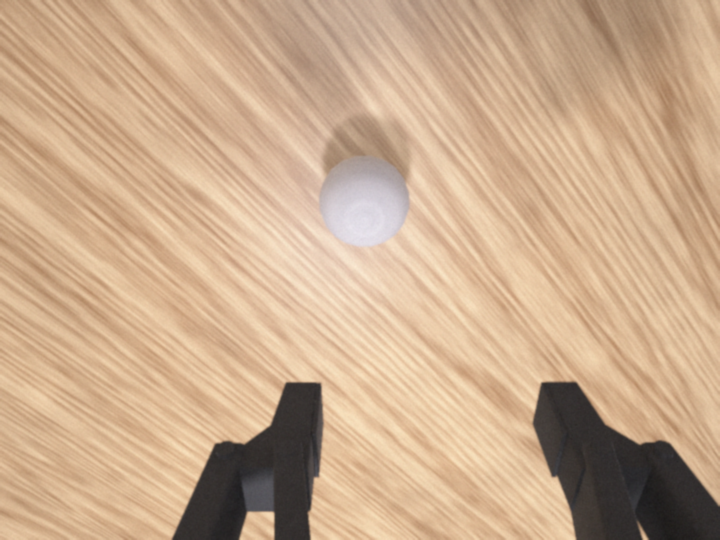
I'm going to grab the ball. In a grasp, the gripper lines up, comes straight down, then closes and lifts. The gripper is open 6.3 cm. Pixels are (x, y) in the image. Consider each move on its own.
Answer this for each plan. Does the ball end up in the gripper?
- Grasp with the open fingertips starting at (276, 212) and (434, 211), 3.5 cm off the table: No
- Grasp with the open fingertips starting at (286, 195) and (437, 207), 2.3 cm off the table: Yes
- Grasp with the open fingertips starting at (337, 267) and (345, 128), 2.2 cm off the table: Yes
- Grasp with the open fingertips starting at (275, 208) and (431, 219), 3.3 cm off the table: No
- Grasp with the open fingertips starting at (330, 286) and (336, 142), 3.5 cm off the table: No
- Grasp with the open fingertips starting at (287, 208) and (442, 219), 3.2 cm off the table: No
